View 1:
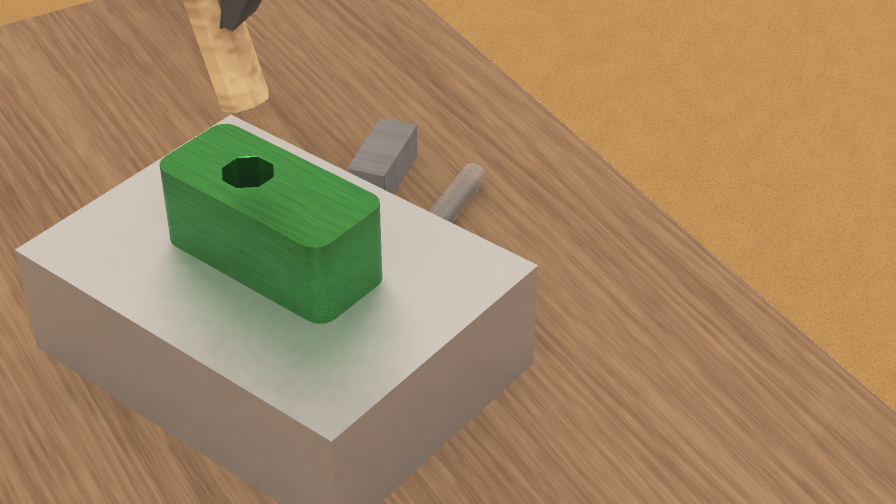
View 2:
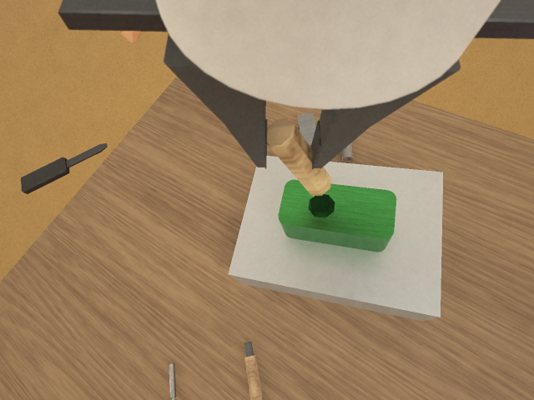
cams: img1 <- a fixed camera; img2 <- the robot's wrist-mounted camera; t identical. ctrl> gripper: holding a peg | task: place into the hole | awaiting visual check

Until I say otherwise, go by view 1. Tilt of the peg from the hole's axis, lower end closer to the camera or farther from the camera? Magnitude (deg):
closer, 11°
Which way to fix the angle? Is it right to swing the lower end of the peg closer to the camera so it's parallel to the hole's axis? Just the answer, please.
no
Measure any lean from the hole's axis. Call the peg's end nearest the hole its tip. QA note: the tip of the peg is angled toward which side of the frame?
Right
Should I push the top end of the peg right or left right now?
Right
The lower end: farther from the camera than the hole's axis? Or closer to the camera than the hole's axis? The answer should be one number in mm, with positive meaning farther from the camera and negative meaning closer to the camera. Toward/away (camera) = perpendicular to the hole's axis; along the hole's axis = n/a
+3.1
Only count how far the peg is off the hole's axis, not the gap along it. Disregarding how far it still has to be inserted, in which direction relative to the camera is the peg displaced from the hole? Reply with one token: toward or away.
away
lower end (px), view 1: (245, 102)
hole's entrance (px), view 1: (247, 171)
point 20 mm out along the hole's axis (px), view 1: (242, 120)
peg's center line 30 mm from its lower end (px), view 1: (215, 15)
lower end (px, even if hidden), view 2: (318, 184)
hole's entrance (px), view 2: (321, 205)
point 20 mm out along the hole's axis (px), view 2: (320, 192)
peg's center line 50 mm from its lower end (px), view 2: (282, 137)
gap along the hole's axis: 24.5 mm
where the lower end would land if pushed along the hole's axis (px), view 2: (320, 200)
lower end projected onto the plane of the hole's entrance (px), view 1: (252, 165)
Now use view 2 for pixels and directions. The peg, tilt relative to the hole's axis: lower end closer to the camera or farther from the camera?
closer
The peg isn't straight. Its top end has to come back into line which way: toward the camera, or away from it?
toward
